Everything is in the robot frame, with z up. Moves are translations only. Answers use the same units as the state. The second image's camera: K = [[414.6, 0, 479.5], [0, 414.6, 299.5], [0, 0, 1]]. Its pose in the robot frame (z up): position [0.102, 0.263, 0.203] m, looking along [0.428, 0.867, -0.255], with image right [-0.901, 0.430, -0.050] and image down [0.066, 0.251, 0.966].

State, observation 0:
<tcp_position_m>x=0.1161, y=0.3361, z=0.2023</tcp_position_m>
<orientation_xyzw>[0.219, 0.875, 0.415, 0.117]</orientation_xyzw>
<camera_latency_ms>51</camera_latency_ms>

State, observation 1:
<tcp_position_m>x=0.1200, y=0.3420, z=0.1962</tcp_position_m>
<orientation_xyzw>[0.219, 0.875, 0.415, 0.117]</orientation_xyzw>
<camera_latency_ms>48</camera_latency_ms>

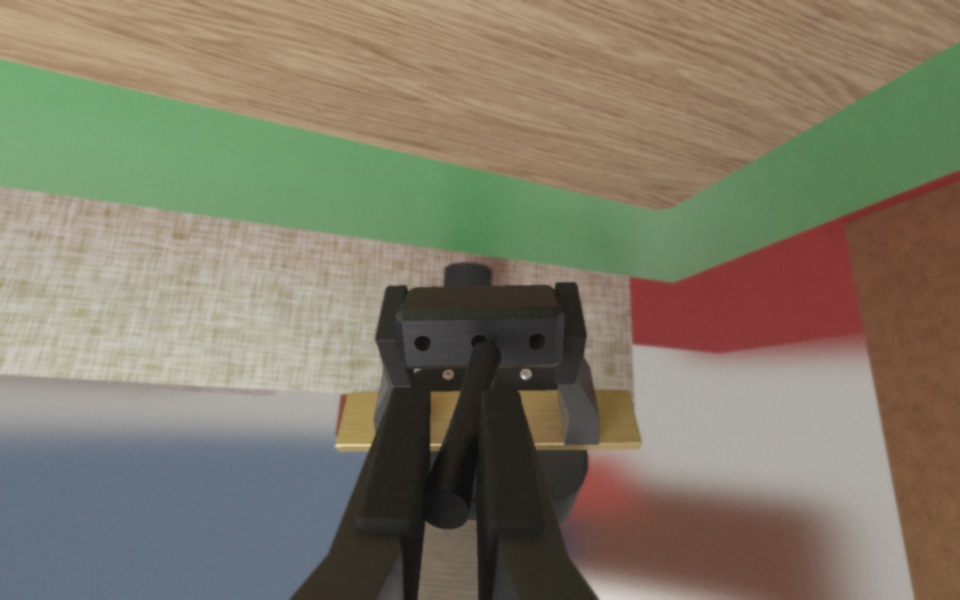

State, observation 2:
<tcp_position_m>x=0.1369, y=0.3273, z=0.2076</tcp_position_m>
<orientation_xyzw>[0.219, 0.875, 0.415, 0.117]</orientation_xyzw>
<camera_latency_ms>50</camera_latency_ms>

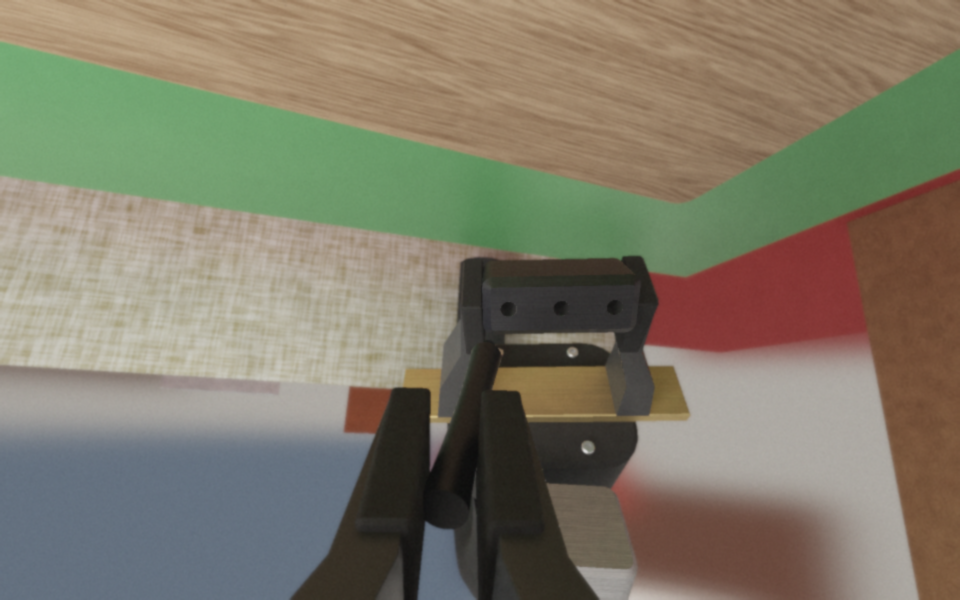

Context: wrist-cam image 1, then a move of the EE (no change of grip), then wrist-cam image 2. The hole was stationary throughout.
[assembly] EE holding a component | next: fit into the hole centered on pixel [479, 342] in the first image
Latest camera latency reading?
50 ms

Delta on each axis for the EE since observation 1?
x=0.0169, y=-0.0147, z=0.0114
